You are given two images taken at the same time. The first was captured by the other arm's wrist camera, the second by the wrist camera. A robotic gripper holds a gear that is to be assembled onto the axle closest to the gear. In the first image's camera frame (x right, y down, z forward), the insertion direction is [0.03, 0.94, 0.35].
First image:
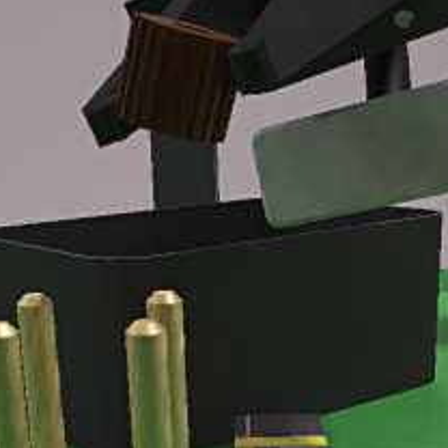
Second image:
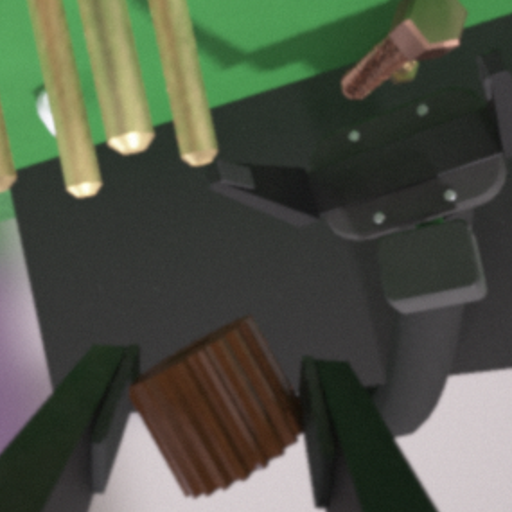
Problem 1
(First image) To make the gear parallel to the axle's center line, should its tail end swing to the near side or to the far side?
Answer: far side
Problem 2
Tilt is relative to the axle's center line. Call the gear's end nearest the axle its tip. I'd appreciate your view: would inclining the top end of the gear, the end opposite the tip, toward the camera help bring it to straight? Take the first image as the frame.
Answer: No
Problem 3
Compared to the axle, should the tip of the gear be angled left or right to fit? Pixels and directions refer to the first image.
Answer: Right.
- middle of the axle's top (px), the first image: (163, 292)
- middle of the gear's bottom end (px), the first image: (169, 126)
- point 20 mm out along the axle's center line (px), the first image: (158, 190)
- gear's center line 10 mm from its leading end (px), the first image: (181, 72)
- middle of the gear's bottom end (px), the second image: (188, 350)
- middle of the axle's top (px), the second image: (133, 149)
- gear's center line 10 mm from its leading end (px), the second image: (220, 408)
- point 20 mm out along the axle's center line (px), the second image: (160, 276)
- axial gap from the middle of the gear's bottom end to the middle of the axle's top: 31.8 mm
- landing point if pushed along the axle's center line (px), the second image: (144, 144)
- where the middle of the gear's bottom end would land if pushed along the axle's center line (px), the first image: (177, 291)
